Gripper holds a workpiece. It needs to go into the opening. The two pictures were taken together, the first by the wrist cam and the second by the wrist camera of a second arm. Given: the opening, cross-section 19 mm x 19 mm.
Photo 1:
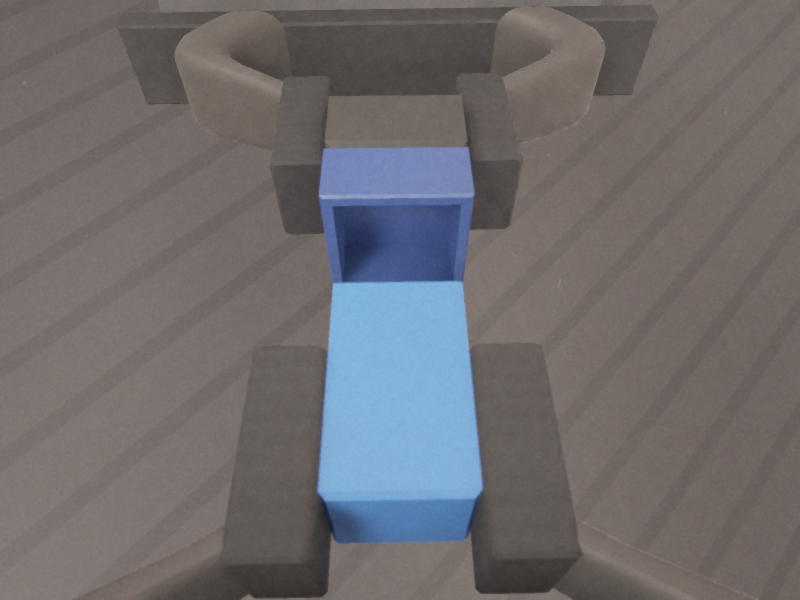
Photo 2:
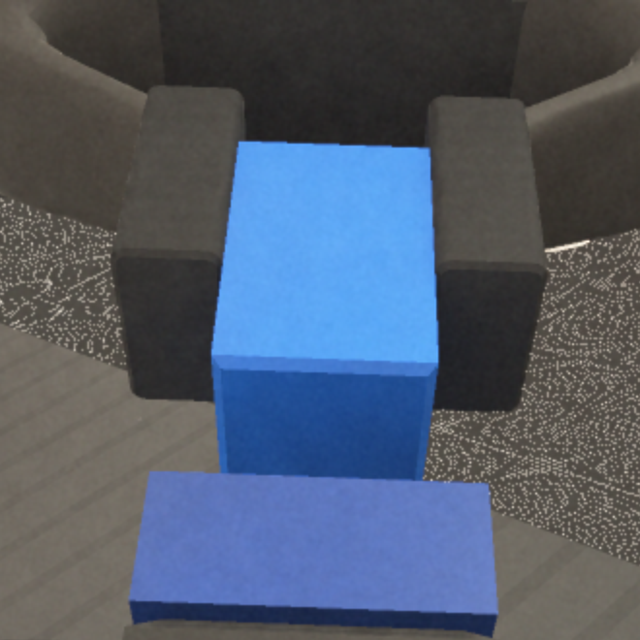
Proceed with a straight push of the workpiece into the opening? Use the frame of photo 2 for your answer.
Yes. It's lined up and straight, so push it straight in.
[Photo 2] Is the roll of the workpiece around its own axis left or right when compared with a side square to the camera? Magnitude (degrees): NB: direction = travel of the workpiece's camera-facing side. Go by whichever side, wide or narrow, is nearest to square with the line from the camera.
1° left
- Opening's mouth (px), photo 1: (397, 248)
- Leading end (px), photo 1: (398, 315)
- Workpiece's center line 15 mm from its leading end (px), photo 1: (399, 408)
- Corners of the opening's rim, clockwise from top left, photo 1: (332, 205), (461, 204), (452, 285), (342, 286)
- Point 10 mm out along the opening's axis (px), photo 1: (398, 298)
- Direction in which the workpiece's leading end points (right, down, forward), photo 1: [-0.02, -0.79, 0.61]
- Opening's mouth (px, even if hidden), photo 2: (316, 574)
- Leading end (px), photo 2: (322, 444)
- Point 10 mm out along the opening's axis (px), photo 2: (320, 473)
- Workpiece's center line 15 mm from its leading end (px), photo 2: (327, 321)
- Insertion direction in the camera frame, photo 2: [-0.03, 0.80, -0.60]
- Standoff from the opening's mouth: 13.2 mm
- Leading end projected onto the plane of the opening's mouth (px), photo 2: (316, 574)
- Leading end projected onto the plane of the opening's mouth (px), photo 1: (397, 248)
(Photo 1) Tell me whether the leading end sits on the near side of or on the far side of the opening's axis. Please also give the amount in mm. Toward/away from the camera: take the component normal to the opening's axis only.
0.0 mm
